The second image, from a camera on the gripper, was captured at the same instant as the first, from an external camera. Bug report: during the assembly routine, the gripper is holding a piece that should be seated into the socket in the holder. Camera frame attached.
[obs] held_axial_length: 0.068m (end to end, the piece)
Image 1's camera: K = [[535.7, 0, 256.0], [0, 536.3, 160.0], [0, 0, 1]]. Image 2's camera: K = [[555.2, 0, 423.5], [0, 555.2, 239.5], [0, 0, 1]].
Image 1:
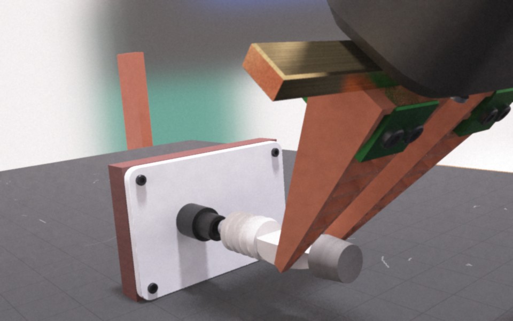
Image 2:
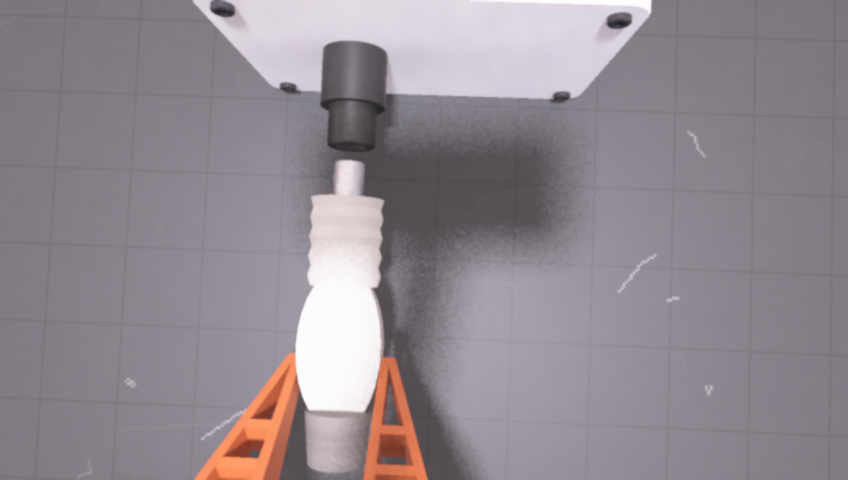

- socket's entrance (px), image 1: [219, 228]
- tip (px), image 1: [224, 227]
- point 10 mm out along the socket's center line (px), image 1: [233, 232]
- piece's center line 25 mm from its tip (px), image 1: [263, 238]
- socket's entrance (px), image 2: [351, 147]
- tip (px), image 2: [349, 163]
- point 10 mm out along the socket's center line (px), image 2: [349, 189]
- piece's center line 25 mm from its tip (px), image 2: [344, 270]
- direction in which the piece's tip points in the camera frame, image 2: [0.04, -1.00, 0.04]
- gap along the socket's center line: 3.9 mm
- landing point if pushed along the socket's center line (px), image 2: [350, 146]
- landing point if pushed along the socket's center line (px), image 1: [218, 225]
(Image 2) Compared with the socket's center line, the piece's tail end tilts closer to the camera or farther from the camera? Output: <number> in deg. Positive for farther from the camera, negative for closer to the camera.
0
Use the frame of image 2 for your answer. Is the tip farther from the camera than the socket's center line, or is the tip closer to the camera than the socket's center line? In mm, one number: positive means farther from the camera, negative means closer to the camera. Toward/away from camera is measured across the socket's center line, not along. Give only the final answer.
-1.2
